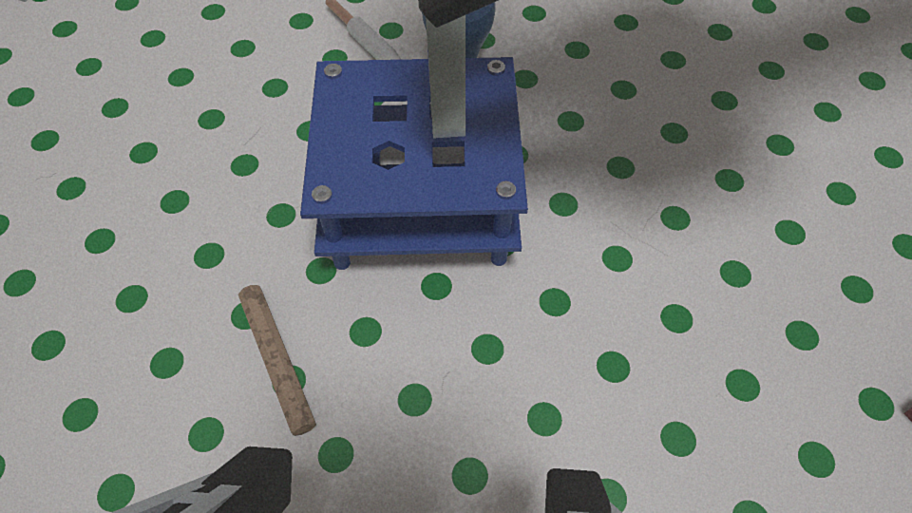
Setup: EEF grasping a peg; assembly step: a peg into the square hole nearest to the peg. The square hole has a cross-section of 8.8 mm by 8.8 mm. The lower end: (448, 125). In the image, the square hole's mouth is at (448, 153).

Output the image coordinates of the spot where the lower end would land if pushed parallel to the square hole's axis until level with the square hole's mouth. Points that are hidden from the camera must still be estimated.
(448, 153)
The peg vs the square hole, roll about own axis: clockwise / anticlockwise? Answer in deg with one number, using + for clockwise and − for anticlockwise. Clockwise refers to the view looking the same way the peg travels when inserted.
-3
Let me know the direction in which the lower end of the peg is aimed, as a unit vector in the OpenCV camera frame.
[0.01, 0.58, 0.82]
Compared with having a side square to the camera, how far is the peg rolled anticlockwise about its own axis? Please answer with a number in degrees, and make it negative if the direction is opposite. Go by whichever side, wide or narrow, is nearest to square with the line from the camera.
3
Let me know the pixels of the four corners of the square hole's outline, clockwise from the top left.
(432, 141), (463, 140), (464, 166), (432, 166)
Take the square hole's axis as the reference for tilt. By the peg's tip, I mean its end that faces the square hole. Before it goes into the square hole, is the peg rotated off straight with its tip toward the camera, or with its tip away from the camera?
It's rotated with its tip toward the camera.
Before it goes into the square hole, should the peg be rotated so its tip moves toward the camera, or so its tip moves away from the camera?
It should be rotated so its tip moves away from the camera.
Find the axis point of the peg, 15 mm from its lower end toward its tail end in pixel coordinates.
(446, 80)
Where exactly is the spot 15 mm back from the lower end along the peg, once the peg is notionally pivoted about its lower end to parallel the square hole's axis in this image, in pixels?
(447, 83)
